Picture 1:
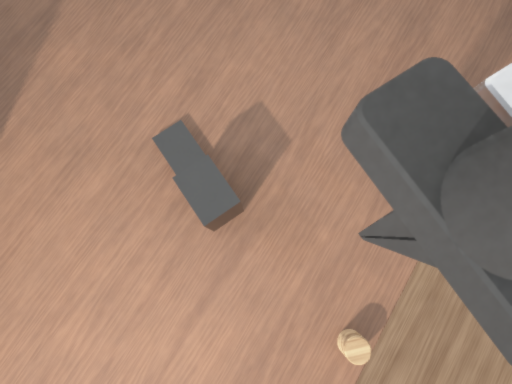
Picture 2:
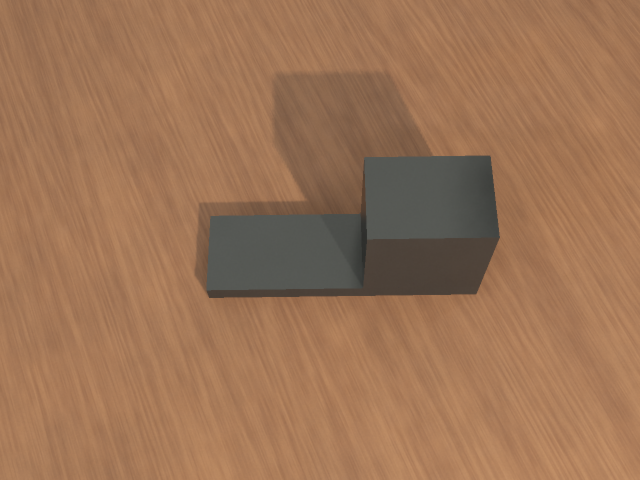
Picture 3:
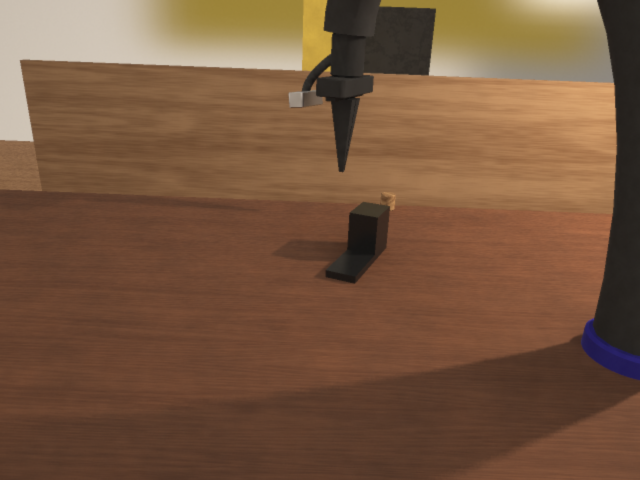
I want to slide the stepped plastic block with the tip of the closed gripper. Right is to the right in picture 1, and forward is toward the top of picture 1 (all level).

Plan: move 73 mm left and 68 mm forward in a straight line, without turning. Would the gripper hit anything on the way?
No
